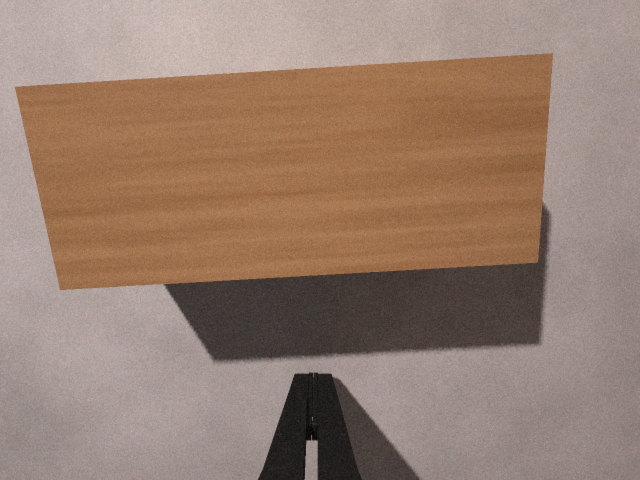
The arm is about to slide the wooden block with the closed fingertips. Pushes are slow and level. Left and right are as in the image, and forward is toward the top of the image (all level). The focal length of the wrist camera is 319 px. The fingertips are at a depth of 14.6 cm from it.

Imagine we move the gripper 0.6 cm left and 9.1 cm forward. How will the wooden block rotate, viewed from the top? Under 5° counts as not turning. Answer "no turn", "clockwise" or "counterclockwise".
no turn
